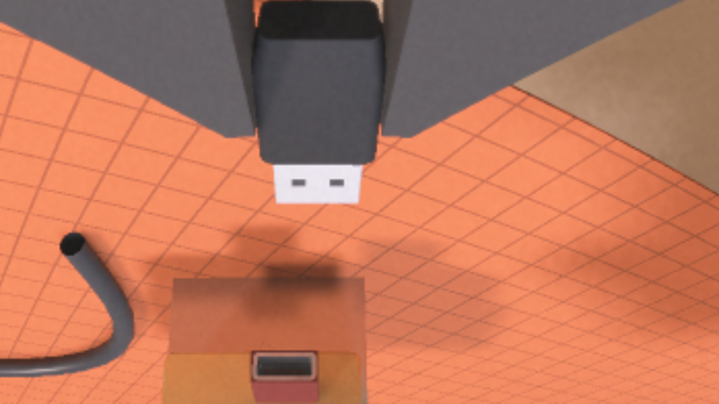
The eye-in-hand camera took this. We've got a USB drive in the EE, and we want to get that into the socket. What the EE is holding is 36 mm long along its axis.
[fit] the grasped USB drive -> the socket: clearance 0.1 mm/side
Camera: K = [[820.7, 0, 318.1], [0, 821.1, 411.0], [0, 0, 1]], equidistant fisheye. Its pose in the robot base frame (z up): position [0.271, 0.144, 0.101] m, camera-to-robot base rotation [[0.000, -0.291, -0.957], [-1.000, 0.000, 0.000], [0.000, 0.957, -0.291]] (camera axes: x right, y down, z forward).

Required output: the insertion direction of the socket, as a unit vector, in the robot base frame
[-1.00, 0.00, 0.00]
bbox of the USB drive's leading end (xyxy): [275, 178, 358, 204]
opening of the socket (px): (284, 366)
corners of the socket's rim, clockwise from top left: (257, 356), (312, 356), (311, 376), (256, 376)
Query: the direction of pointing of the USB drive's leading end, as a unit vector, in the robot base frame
[-1.00, 0.01, 0.00]
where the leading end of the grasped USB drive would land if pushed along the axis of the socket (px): (317, 358)
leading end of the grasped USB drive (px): (317, 190)
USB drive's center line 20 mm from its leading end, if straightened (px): (317, 106)
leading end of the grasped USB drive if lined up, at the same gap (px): (266, 202)
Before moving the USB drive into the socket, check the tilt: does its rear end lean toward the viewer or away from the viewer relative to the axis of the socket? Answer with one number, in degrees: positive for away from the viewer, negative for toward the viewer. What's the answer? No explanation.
0
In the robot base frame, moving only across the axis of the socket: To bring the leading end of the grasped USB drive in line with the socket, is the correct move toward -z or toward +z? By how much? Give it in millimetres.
+z, 2 mm
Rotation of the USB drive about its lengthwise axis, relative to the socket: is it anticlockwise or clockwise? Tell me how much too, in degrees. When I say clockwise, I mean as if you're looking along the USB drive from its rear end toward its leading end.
0°
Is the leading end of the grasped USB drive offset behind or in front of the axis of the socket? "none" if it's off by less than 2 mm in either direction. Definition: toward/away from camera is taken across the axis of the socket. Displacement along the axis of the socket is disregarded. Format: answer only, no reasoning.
none
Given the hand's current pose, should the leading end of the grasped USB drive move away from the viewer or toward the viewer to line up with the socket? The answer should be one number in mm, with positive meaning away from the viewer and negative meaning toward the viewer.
-1
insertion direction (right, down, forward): [0.00, 0.29, 0.96]
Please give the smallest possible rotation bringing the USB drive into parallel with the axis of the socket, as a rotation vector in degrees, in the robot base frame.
[0, 0, 0]
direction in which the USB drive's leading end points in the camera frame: [-0.01, 0.29, 0.96]
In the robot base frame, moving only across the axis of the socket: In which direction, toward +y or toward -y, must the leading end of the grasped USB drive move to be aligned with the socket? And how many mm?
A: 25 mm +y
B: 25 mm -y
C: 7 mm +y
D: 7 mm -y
C
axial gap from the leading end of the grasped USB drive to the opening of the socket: 69 mm
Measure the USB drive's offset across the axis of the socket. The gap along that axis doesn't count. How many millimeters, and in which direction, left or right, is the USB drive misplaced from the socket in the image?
8 mm, right
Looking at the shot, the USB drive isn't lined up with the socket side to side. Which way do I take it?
Left
